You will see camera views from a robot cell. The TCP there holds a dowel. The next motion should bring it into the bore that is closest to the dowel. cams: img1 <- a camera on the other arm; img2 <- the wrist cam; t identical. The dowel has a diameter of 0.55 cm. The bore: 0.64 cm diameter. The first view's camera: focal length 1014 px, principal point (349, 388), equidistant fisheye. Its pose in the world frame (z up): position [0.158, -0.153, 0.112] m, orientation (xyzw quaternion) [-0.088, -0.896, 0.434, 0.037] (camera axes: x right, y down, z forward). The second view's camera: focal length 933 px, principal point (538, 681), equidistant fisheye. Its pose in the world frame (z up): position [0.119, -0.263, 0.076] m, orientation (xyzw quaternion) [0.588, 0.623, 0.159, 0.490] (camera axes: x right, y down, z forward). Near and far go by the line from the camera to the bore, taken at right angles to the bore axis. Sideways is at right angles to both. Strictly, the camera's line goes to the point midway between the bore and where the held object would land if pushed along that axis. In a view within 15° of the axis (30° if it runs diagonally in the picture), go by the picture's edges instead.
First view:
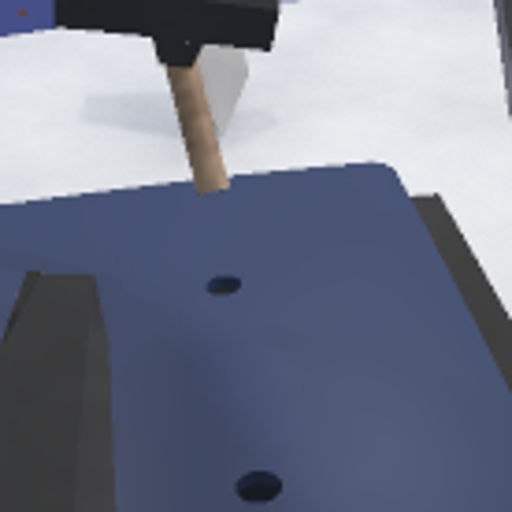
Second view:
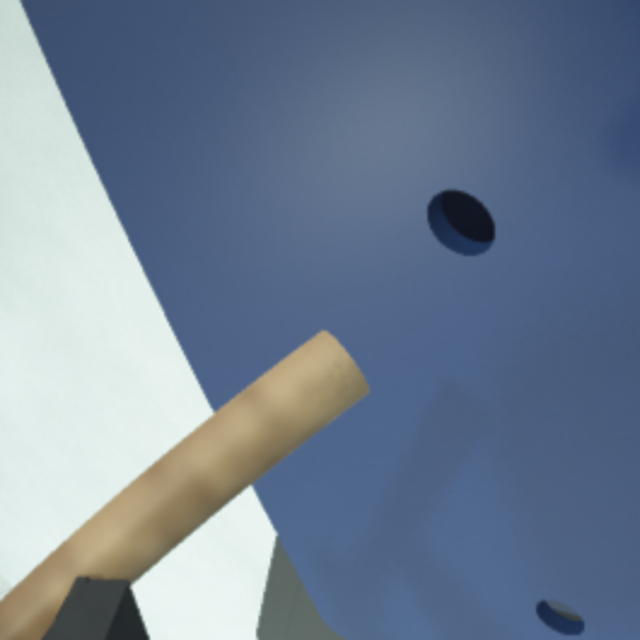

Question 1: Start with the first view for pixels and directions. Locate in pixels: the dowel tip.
(213, 191)
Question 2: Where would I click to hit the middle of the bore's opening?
(223, 285)
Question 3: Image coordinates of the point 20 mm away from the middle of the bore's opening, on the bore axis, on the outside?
(214, 184)
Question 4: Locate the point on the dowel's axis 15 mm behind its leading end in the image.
(191, 104)
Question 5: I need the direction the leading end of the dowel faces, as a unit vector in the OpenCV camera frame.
[0.24, 0.95, 0.20]
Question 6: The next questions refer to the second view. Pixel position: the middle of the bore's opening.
(460, 223)
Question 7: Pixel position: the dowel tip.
(345, 361)
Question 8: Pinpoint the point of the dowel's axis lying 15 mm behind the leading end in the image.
(173, 498)
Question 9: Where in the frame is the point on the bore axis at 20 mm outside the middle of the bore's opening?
(322, 362)
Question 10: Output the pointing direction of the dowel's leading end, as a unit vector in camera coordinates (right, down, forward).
[0.76, -0.64, 0.11]
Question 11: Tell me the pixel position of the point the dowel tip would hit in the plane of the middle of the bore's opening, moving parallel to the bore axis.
(477, 226)
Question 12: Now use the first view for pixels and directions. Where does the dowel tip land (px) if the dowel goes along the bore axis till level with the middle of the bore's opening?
(223, 290)
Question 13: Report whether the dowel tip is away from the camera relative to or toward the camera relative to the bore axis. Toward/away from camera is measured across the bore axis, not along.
Toward
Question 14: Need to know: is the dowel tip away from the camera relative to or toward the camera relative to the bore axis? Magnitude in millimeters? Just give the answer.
1.6 mm toward
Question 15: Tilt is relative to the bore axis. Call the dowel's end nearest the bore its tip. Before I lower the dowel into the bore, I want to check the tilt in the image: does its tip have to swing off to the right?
No
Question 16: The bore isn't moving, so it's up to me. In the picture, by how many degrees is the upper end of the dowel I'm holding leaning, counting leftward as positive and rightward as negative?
9°
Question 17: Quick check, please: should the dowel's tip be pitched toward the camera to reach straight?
No
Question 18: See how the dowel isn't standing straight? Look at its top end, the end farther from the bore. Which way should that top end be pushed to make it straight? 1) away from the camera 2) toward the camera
2
